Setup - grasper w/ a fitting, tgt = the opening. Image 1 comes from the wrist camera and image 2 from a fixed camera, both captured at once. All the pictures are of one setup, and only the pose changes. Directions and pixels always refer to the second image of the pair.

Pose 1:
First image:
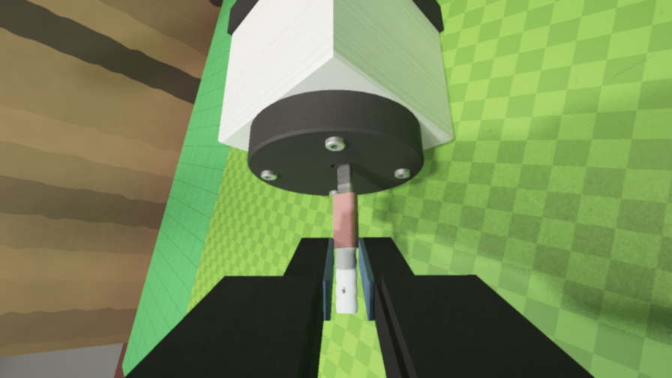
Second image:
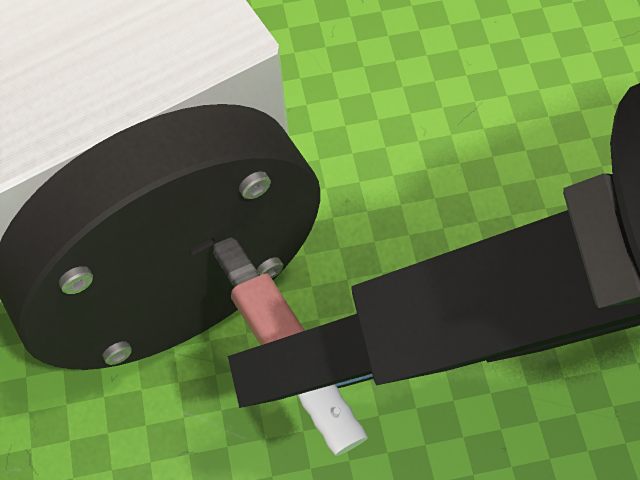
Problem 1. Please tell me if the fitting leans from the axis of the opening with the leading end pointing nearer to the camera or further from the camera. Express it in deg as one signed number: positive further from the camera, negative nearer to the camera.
0
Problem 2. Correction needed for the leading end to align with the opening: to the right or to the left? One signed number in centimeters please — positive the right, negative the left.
-0.40
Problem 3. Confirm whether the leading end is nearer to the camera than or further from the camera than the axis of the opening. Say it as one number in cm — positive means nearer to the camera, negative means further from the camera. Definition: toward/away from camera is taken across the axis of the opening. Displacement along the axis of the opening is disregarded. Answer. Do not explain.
-0.07
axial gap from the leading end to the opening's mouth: 0.14 cm

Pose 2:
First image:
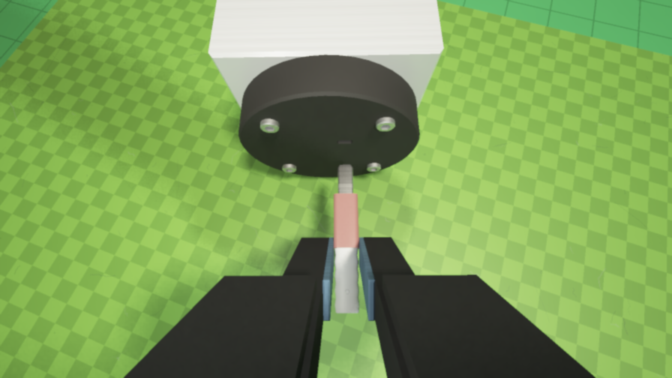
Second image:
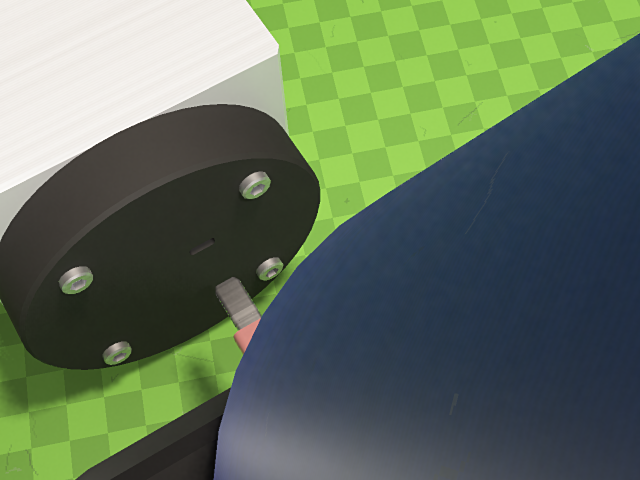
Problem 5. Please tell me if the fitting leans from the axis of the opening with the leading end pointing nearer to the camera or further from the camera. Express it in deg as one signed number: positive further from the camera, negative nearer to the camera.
0
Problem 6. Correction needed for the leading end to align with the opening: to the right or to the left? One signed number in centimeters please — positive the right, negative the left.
0.00
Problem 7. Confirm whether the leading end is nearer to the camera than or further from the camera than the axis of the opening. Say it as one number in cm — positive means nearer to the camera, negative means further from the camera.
0.00
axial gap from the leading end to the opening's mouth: 1.00 cm

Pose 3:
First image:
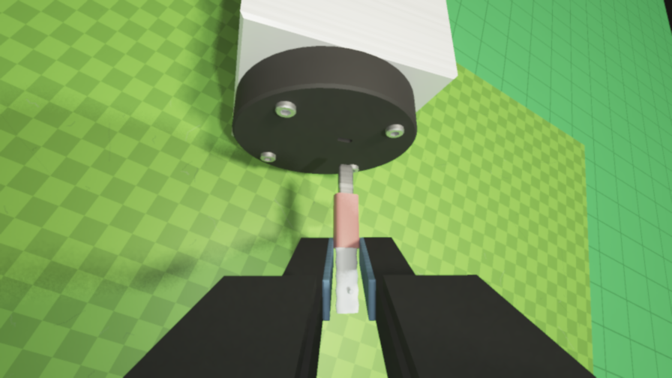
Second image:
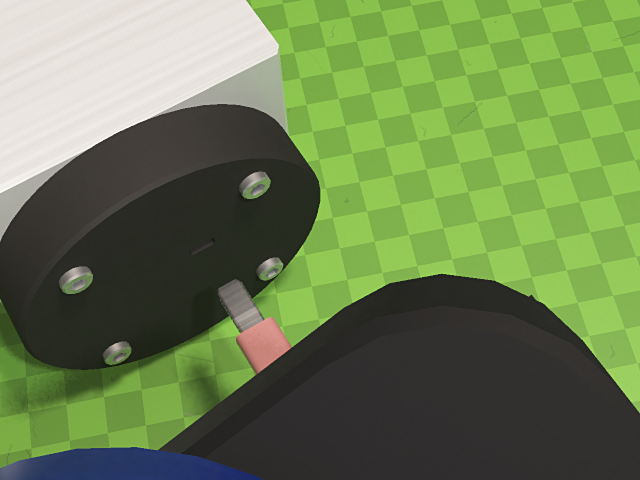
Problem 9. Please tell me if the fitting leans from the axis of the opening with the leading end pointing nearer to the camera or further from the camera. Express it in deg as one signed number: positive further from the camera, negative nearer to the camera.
0
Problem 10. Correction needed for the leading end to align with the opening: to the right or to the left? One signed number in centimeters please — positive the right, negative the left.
-0.01
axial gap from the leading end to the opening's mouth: 1.07 cm

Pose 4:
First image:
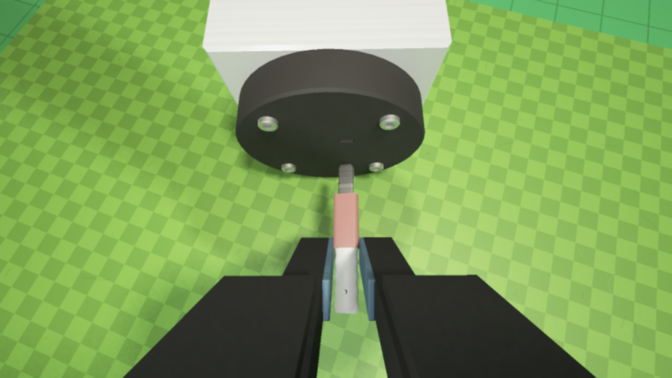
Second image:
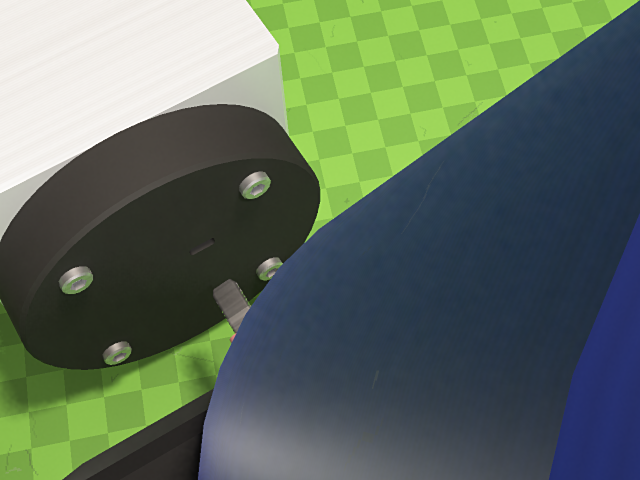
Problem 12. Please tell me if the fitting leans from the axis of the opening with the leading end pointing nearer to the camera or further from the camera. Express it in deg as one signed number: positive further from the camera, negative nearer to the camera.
0
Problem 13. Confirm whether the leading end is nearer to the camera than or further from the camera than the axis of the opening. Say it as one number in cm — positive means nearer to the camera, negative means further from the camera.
-0.41
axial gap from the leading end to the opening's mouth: 0.82 cm

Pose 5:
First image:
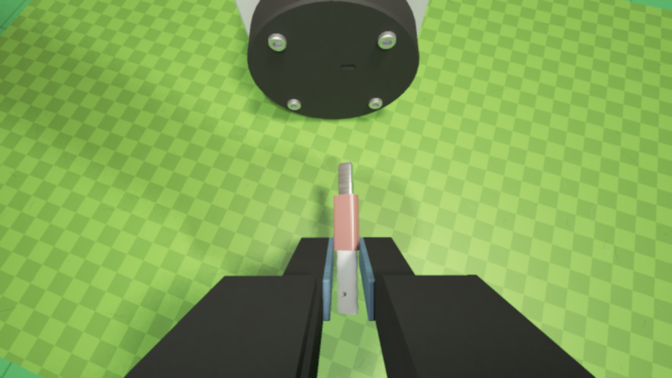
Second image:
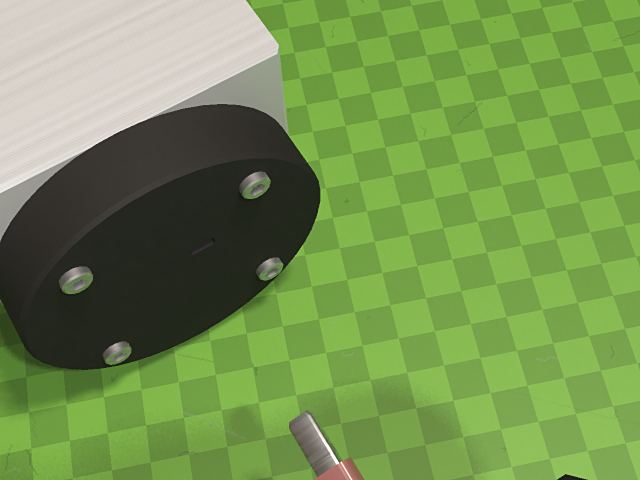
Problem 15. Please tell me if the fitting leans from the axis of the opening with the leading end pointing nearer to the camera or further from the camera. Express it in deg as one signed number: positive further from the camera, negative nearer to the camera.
-10
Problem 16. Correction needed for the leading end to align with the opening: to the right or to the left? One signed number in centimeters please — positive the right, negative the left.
0.15
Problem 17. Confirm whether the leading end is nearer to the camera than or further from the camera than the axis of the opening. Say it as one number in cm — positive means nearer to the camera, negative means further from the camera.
0.10
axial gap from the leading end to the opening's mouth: 4.27 cm

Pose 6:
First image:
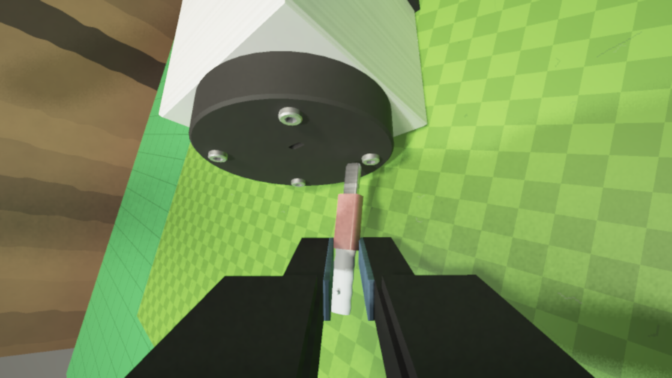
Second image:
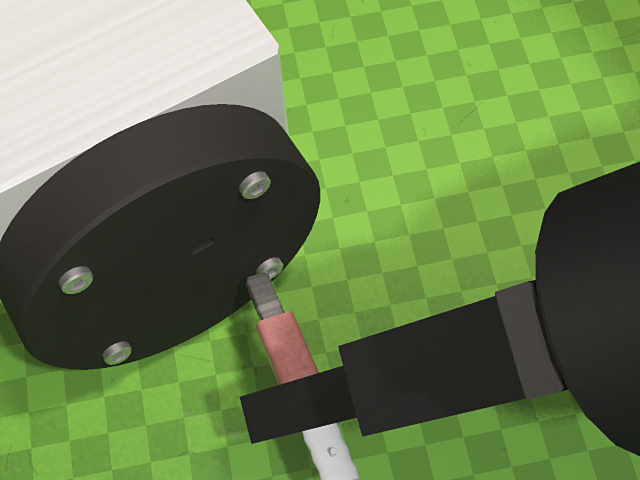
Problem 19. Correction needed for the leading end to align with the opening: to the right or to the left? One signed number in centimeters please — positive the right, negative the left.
-0.63
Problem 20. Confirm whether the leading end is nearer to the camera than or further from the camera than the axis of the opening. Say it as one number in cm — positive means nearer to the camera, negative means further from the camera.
-2.10
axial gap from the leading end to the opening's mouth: 0.29 cm
